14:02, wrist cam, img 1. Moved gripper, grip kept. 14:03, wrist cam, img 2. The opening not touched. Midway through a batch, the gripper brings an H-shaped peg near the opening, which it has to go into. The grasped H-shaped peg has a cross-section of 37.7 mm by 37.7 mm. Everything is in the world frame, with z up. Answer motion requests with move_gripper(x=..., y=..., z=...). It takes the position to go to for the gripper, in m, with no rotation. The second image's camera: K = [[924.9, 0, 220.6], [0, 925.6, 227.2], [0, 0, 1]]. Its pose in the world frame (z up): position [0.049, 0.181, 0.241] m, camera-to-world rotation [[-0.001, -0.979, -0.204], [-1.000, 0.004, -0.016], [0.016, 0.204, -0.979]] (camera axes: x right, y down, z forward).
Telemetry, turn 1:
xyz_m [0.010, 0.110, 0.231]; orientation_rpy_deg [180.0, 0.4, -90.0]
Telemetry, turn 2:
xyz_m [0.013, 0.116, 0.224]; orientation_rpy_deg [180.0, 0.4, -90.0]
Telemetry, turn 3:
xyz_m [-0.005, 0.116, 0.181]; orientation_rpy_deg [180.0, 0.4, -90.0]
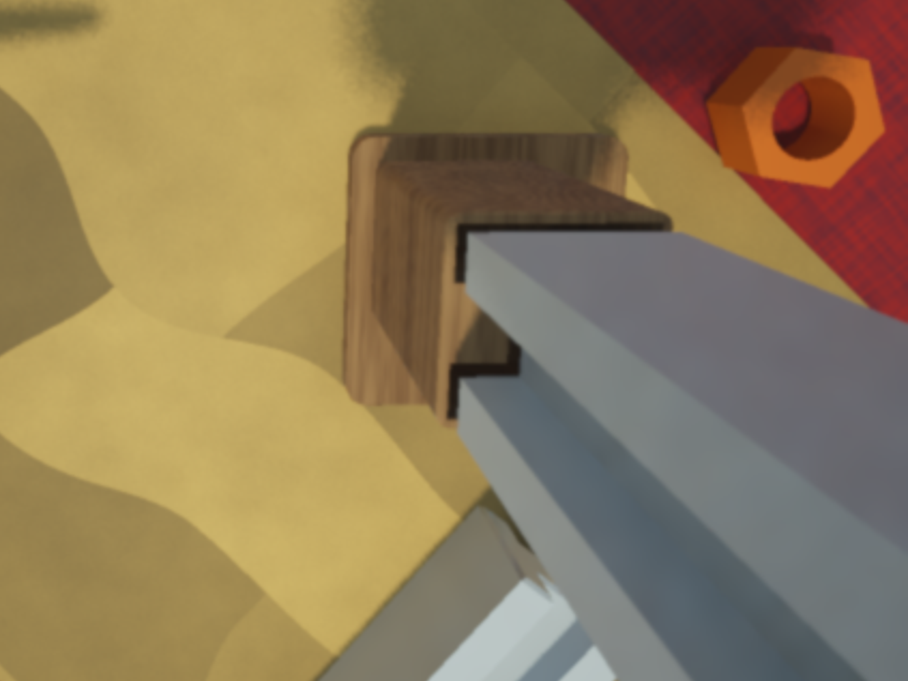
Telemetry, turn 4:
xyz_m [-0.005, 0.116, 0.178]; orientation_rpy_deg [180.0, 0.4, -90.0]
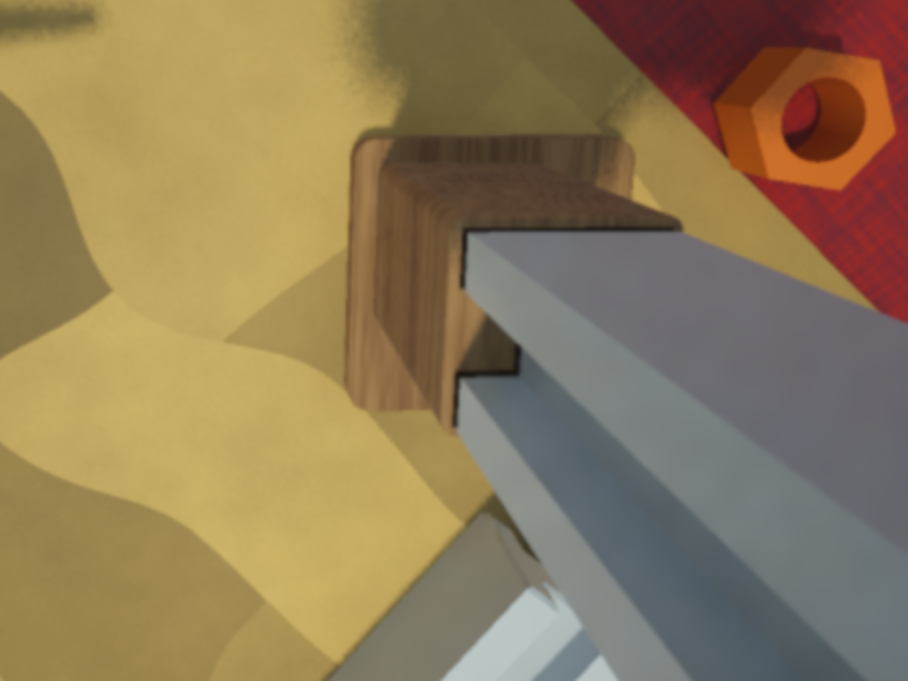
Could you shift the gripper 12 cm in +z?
move_gripper(x=-0.005, y=0.116, z=0.298)
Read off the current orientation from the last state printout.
[180.0, 0.4, -90.0]
